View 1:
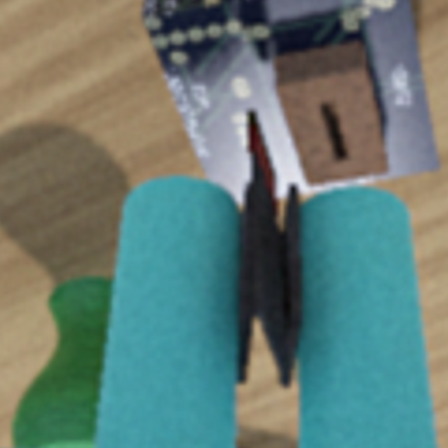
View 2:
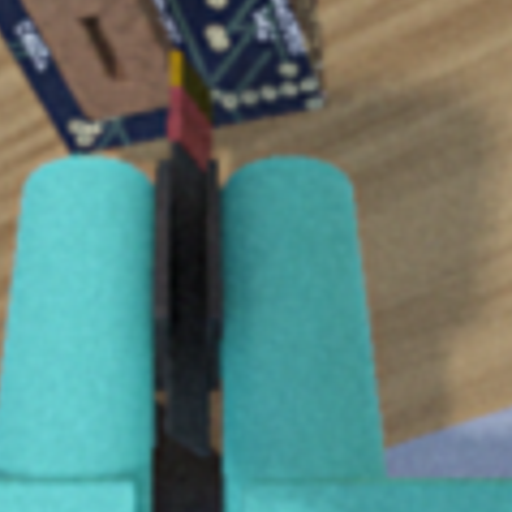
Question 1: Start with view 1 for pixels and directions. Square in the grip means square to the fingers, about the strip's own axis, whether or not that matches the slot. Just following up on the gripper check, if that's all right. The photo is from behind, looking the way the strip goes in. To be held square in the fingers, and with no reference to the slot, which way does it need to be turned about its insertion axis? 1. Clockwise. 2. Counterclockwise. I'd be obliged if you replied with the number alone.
1
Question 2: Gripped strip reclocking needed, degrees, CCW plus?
-21°
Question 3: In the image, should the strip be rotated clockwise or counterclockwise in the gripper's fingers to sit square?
clockwise
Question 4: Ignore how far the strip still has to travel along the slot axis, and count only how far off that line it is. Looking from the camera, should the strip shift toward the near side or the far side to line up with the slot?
Far side
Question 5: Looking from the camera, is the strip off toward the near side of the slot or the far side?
Near side
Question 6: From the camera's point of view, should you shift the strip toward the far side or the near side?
The far side
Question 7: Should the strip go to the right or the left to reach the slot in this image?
The right
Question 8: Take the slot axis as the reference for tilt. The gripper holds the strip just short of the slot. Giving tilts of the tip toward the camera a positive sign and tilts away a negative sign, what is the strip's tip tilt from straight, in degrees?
-15°
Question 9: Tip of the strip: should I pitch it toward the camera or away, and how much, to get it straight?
Toward, 15°
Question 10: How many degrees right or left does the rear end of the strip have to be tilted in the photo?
2° left.
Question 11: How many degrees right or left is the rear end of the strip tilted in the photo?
2° right.
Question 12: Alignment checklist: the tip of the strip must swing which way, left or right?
right
